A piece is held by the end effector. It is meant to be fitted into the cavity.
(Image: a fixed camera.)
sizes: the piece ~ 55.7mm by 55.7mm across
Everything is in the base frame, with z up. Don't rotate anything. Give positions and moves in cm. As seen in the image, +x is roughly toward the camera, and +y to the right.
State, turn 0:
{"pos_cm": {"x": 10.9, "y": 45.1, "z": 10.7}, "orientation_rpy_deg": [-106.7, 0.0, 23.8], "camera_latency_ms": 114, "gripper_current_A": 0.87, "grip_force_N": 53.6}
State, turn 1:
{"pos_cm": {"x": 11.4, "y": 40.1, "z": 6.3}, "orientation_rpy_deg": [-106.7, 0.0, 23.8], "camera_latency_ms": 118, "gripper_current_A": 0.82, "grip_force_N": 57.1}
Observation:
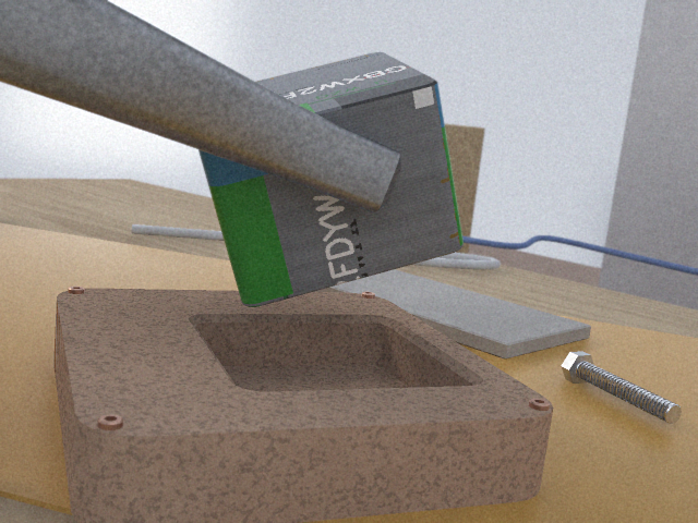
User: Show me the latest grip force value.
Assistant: 57.1 N
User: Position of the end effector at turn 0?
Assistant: {"x": 10.9, "y": 45.1, "z": 10.7}
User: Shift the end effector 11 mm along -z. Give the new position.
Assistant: {"x": 11.4, "y": 40.1, "z": 5.2}
